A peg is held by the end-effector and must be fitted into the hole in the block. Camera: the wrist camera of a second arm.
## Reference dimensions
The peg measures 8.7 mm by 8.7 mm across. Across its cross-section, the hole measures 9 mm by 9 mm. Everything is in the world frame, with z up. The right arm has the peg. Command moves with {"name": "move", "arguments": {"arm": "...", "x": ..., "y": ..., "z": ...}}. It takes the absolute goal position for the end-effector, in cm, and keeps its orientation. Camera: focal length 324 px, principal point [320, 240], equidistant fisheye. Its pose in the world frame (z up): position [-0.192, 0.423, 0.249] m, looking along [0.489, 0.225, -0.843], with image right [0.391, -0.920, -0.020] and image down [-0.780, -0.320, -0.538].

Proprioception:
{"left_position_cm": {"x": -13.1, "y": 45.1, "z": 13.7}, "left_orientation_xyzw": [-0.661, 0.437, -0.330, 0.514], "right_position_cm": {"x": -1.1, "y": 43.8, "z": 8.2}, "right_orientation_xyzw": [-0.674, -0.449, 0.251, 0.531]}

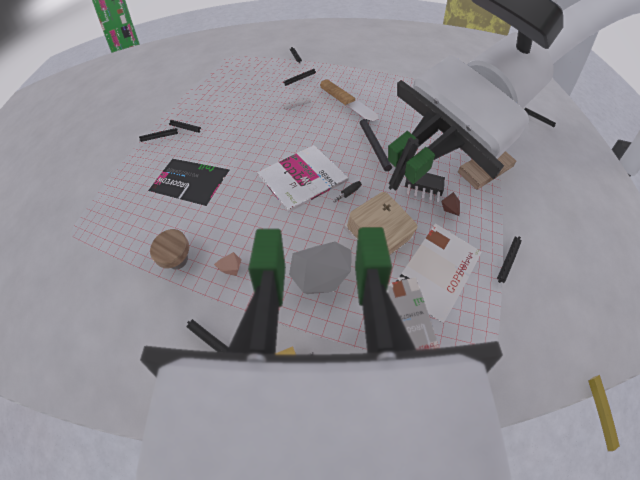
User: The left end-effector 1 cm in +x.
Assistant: {"name": "move", "arguments": {"arm": "left", "x": -12.1, "y": 45.1, "z": 13.7}}
